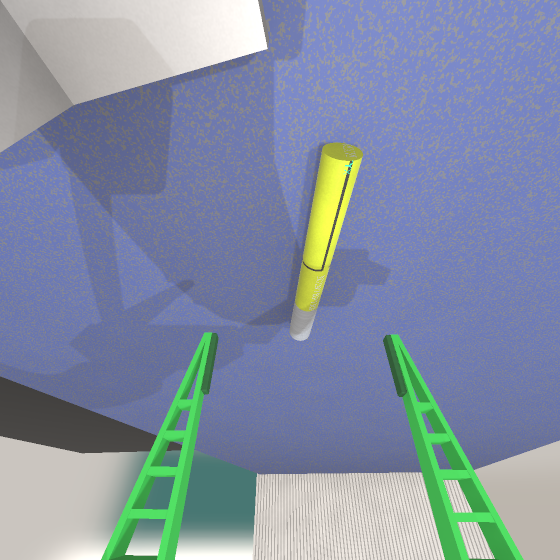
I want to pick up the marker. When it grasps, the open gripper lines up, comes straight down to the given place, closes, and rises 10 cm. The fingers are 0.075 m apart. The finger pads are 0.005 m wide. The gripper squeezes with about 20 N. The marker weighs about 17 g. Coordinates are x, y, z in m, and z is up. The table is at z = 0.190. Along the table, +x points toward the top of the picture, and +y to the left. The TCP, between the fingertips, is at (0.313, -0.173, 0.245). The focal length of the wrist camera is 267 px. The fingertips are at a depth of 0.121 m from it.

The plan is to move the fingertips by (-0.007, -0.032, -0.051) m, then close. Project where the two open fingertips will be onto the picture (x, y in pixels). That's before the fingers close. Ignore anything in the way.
(287, 265) and (413, 266)

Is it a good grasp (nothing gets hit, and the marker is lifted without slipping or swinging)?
Yes

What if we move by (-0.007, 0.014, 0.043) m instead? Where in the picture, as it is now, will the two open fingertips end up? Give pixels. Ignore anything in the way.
(166, 447) and (369, 450)

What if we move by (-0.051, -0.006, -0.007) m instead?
(244, 365) and (366, 366)

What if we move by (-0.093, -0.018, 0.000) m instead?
(265, 399) and (370, 400)

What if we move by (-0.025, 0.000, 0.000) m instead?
(226, 358) and (369, 359)

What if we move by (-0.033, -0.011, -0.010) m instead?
(251, 347) and (382, 349)

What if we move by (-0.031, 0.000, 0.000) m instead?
(228, 363) and (366, 365)

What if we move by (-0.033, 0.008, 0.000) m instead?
(214, 364) and (351, 366)
